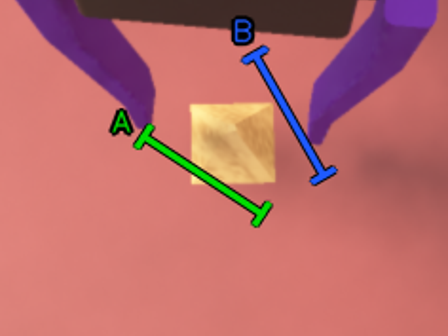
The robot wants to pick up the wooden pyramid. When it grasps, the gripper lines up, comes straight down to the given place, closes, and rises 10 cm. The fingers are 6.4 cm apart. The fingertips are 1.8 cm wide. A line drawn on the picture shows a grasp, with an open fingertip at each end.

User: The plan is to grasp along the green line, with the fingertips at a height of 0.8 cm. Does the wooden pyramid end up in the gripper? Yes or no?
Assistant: No
